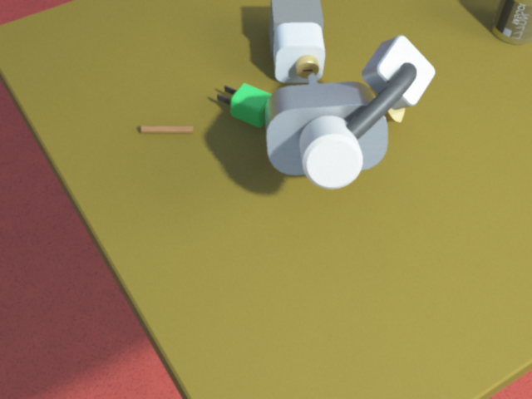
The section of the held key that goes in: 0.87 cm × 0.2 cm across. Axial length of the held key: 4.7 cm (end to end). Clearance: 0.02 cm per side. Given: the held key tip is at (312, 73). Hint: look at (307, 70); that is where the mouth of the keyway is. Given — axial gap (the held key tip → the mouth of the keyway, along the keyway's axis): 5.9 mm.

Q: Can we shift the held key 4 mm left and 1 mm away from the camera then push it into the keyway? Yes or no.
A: No. Tilt the held key's rear end 7° towards the camera, pivoting on its leading end. Twist it 5° clockwise, as seen from its rear end. Then make that move, and slide it straight in.
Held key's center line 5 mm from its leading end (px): (313, 78)
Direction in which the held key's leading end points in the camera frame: [-0.07, -0.87, 0.50]
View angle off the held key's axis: 51°
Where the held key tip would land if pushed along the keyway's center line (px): (311, 69)
